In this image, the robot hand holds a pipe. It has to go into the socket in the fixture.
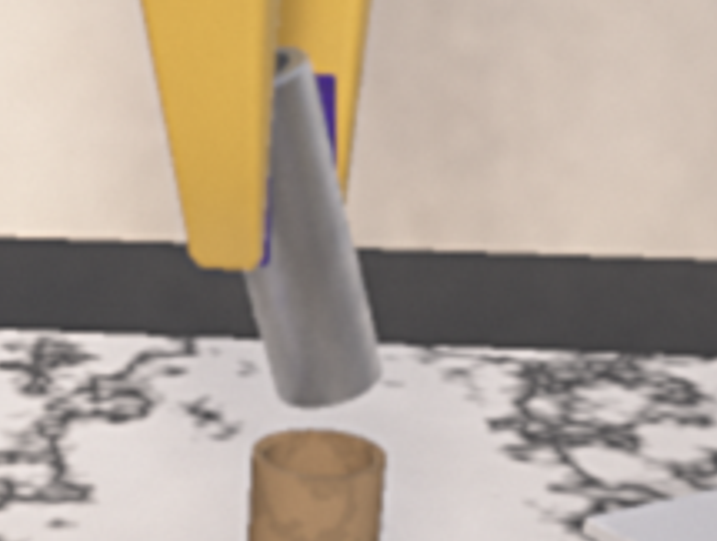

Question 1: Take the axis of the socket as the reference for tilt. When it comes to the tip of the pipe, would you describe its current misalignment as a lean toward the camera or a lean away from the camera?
Away
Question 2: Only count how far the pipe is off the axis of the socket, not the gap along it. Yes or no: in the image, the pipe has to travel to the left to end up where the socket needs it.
Yes
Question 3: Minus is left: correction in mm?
-0.8 mm
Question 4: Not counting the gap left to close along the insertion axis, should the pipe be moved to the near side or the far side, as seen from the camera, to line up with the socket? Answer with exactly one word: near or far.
far
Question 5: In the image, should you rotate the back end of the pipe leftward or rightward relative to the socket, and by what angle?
Rightward, 15°
